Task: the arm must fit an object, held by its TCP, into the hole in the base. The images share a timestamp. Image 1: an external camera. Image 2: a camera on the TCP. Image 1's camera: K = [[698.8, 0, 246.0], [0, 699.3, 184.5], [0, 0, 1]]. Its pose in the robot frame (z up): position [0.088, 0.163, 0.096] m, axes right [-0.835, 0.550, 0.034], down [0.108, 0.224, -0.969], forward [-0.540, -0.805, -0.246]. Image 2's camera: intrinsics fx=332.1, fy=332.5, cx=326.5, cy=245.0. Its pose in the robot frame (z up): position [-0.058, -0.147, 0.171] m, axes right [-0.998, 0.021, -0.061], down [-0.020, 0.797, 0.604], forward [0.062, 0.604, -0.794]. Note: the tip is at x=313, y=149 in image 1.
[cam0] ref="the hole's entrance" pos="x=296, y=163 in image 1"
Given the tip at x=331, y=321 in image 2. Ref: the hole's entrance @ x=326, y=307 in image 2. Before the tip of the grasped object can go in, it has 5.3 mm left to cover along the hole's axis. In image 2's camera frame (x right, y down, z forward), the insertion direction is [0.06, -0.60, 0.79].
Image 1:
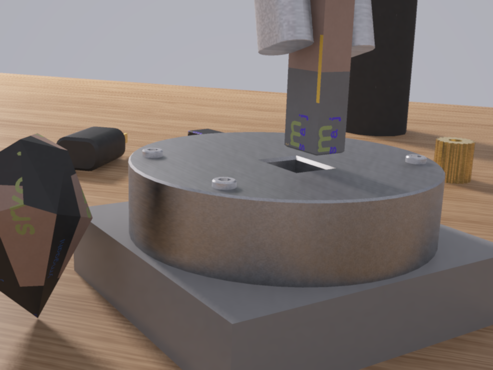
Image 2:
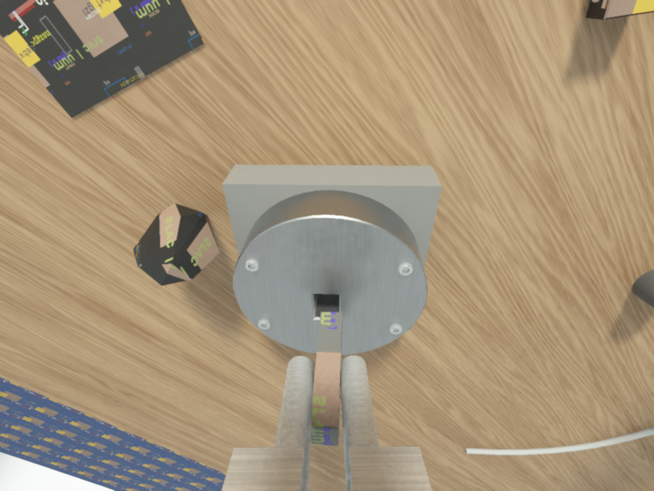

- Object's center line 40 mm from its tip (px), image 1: x=321, y=19
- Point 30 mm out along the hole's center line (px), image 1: x=301, y=69
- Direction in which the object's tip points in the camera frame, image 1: [-0.03, 0.97, 0.25]
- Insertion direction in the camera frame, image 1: [-0.03, 0.97, 0.25]
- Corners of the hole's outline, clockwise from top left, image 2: x=313, y=295, x=339, y=295, x=339, y=319, x=314, y=318
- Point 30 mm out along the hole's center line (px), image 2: x=322, y=355
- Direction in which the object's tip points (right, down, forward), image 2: [0.06, -0.60, 0.79]
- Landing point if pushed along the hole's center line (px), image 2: x=332, y=313
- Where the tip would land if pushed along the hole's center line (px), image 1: x=312, y=166

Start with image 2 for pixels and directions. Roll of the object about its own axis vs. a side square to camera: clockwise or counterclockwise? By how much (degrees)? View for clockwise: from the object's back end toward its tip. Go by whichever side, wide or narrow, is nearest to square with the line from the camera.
Counterclockwise, 3.1 deg

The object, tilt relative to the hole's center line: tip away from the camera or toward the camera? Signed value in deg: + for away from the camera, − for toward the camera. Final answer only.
0.0

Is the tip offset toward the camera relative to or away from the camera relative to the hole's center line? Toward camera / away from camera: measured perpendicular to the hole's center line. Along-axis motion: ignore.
Away

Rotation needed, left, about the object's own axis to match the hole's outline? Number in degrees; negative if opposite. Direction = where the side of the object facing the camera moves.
0.0
